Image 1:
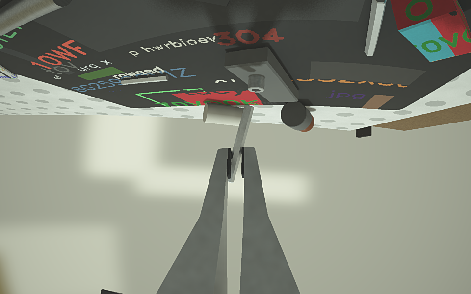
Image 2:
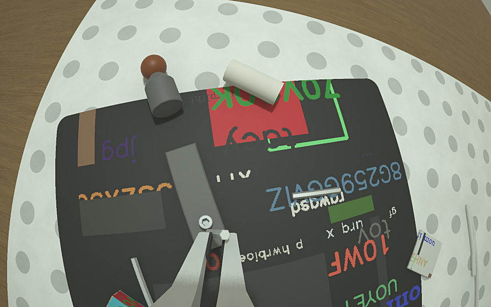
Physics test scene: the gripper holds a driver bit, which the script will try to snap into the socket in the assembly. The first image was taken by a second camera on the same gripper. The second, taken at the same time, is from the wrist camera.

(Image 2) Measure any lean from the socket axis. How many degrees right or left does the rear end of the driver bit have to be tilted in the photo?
12° left.
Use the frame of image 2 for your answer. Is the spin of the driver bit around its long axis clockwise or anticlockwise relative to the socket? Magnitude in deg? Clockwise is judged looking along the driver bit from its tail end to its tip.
Hard to tell from this view: somewhere between 32 degrees clockwise and 2 degrees clockwise. A closer look or another angle would help.
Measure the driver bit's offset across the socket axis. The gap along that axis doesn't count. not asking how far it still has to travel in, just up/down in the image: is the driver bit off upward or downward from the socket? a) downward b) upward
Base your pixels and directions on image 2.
a
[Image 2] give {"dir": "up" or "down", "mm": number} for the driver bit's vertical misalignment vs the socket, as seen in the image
{"dir": "down", "mm": 6.4}
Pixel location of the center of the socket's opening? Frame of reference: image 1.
x=256, y=90
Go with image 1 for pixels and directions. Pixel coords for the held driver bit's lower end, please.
x=249, y=106
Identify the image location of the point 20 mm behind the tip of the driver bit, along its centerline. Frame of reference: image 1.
x=239, y=141
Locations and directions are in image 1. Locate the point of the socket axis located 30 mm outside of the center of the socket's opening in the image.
x=253, y=141
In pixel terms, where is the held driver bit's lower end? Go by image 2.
x=209, y=232
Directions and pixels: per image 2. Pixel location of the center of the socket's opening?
x=205, y=222
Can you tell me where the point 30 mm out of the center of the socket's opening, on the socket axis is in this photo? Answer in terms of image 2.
x=202, y=223
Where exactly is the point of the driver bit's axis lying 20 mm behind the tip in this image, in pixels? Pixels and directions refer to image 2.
x=215, y=233
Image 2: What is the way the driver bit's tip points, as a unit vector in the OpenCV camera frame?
[-0.32, 0.29, 0.90]
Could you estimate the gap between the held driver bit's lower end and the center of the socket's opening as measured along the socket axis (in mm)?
11.1
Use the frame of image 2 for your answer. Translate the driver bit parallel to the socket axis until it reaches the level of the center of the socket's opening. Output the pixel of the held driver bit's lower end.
x=209, y=231
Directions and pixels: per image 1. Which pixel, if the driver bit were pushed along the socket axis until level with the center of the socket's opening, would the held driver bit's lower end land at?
x=250, y=86
